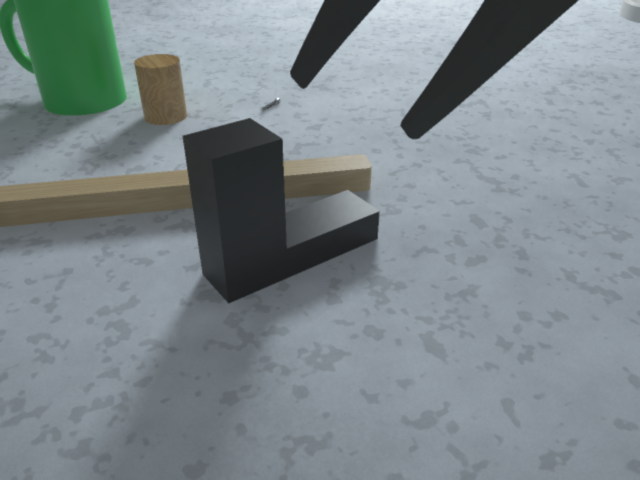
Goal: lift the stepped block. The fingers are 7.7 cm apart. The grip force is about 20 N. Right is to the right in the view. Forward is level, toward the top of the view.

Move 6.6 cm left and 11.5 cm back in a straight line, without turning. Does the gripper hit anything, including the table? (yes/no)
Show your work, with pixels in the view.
Path of the gripper's tip: [346, 105] to [149, 244]
Height above the table: 7.2 cm to 7.2 cm
After 7.0 cm, a finger hits the stepped block at [209, 128].
Answer: yes
